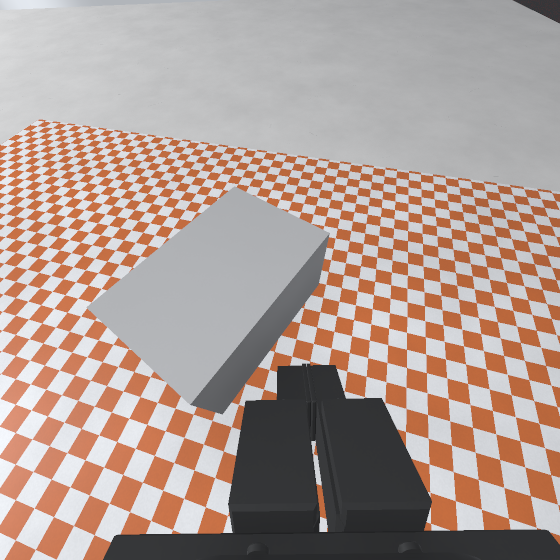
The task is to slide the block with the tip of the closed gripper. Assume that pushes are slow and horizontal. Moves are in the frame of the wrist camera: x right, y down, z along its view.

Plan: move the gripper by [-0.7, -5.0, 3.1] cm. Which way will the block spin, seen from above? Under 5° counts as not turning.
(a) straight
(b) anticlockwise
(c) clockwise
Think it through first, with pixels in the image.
The push goes from [305, 381] to [289, 278].
In the image, it goes mostly up.
The center of mass is at [228, 293]. Projected to the push's height, it's at [232, 301].
The push's line passes right of the center of mass.
Pushing up, right of the center of mass, turns it counterclockwise.
Answer: b

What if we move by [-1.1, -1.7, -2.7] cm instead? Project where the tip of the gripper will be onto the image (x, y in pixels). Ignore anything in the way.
[285, 365]
